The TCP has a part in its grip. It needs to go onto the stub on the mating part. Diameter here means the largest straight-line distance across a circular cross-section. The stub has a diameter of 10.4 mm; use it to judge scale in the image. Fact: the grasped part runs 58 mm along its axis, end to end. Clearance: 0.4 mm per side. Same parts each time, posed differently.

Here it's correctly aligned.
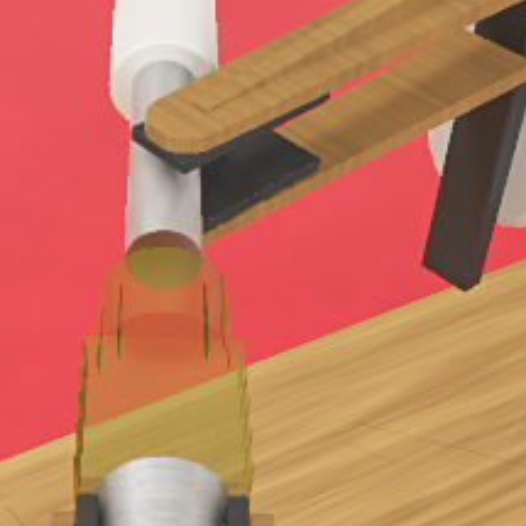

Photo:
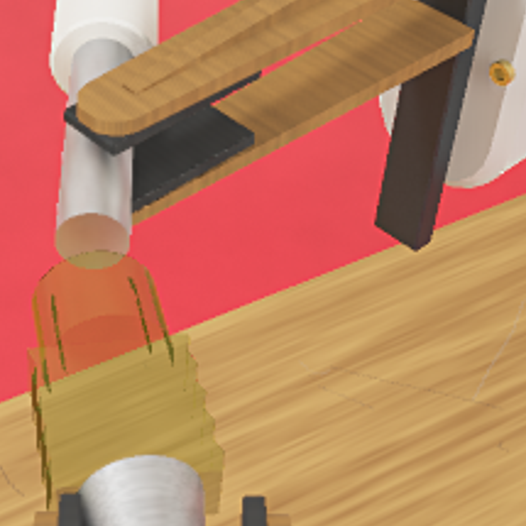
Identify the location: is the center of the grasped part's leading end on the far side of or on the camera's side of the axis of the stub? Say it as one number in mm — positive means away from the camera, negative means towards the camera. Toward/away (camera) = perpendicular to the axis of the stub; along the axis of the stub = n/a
-2
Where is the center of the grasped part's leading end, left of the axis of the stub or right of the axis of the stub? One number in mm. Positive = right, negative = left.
1
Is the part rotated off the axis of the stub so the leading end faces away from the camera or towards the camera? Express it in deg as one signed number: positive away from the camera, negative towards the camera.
5

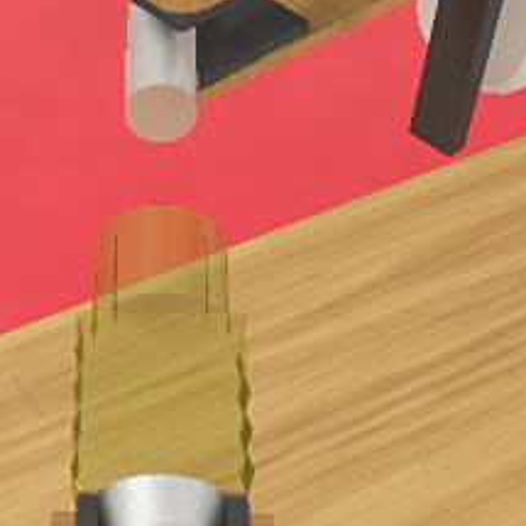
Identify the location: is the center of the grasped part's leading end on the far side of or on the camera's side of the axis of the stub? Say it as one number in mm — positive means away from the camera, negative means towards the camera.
-4
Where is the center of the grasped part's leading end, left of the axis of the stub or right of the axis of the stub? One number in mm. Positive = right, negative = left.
0
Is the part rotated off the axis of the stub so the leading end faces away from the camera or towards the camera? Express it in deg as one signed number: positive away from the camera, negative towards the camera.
-12

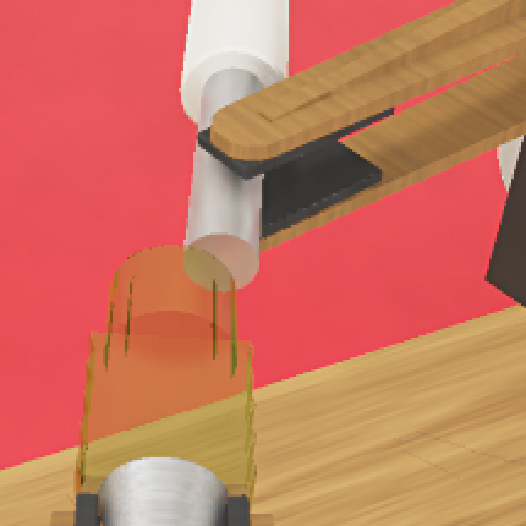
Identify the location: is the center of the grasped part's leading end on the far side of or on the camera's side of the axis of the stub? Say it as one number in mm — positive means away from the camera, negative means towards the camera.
-4
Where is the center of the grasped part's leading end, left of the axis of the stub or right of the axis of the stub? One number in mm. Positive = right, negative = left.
-6
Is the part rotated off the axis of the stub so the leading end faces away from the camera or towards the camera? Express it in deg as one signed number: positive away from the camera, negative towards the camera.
0

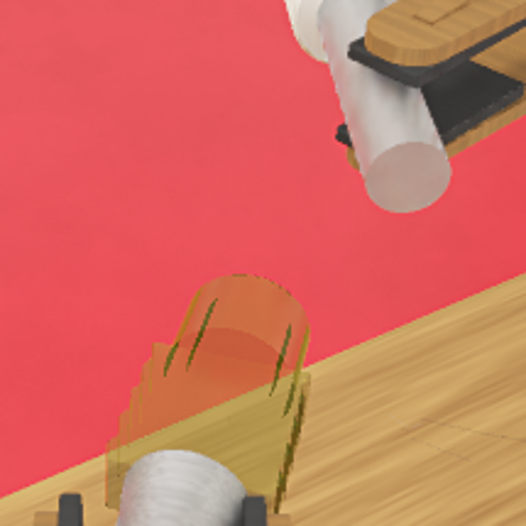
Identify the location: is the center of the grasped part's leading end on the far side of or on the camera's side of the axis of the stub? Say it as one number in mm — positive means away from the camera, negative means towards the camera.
15
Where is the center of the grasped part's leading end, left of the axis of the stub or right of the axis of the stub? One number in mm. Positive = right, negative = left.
-24
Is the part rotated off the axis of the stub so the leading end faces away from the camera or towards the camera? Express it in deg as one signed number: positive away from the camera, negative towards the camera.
10

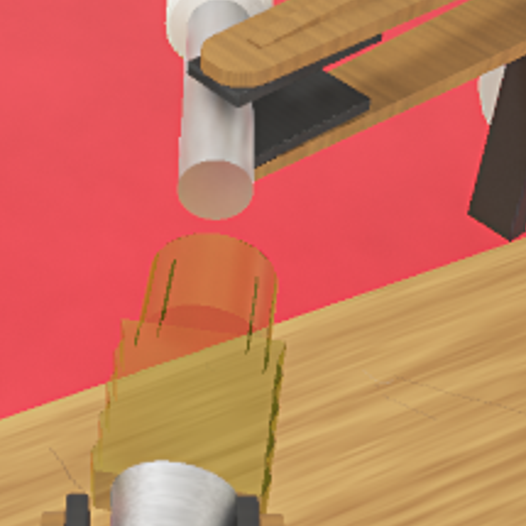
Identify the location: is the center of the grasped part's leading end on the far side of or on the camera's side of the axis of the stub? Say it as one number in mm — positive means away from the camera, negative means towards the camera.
0
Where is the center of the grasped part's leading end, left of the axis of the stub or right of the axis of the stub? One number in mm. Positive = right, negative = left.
0
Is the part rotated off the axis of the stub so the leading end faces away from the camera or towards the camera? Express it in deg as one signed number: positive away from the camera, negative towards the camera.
-4

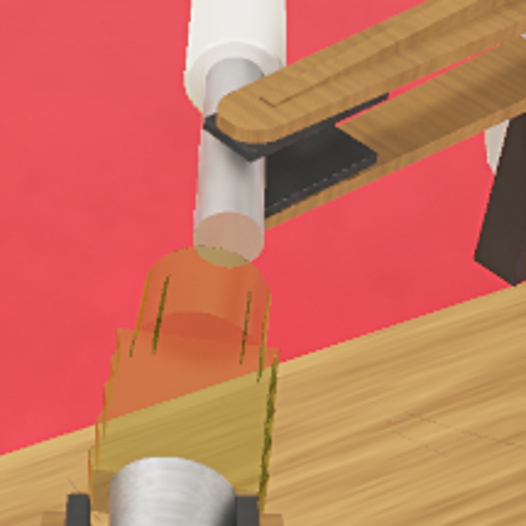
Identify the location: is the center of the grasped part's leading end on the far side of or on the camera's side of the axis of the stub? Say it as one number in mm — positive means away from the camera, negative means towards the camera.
-9
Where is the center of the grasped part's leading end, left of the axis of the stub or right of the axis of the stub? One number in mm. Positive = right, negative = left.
-3
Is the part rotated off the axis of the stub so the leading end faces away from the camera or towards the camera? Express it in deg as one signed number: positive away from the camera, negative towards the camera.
0

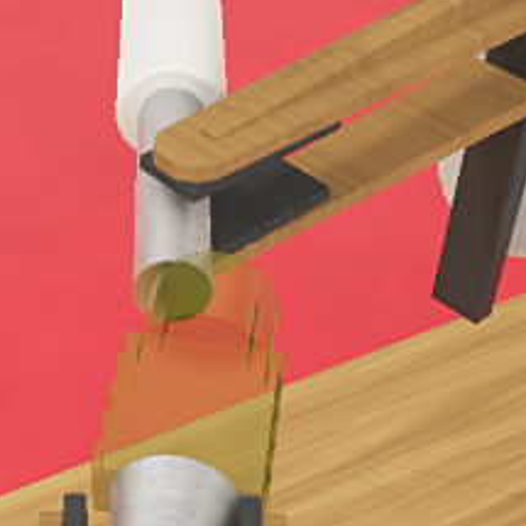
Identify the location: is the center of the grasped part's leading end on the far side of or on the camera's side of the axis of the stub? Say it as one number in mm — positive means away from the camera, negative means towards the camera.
0
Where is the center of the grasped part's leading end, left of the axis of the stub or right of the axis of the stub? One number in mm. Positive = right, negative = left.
5
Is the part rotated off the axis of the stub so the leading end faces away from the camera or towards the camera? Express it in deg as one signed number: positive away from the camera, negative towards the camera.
0
